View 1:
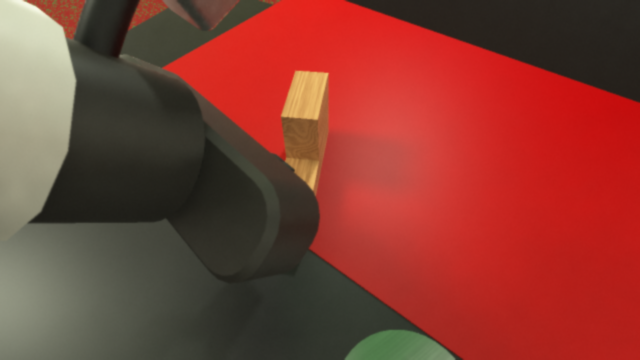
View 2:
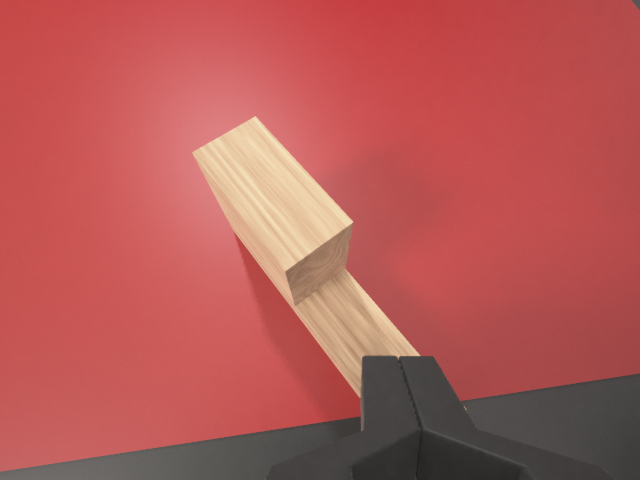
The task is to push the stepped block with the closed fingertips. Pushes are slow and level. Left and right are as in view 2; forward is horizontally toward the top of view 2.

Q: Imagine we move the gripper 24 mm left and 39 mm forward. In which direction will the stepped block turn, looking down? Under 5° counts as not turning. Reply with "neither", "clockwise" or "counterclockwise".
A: neither
